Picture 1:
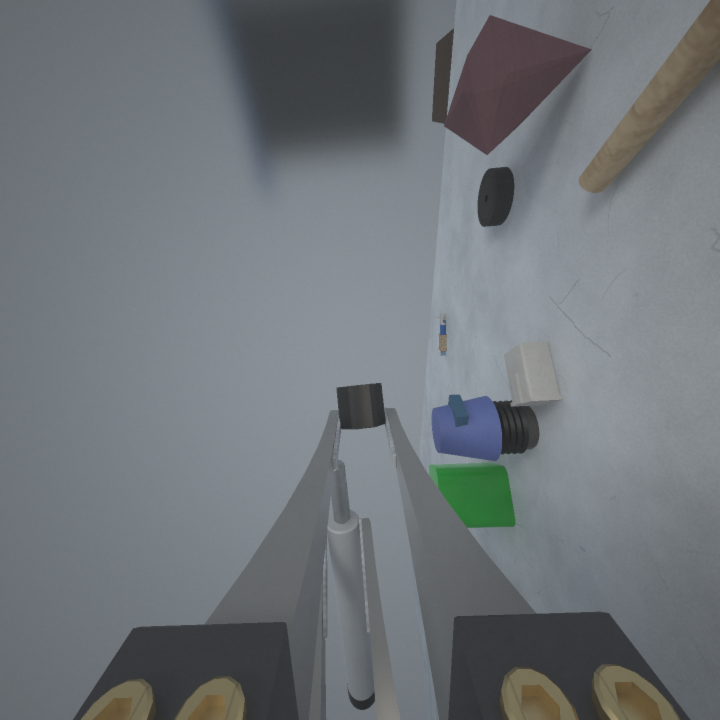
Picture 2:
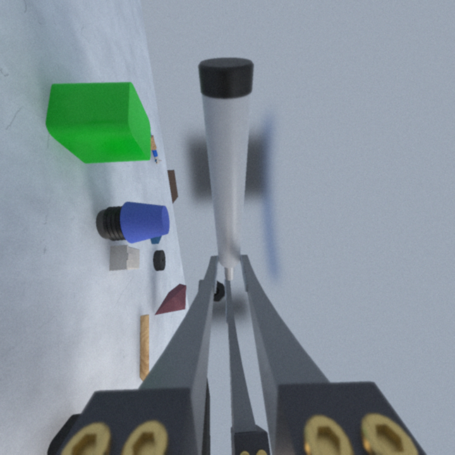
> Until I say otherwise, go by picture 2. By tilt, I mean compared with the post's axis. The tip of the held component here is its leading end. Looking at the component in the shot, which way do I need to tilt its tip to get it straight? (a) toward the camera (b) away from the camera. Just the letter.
b
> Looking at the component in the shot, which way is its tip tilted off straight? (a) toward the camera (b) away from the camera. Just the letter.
a
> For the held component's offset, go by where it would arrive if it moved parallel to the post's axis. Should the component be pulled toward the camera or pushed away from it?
pushed
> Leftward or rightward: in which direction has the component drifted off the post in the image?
Leftward
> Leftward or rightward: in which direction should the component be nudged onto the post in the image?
Rightward
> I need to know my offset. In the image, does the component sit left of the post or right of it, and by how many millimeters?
Left of it, 13.2 mm
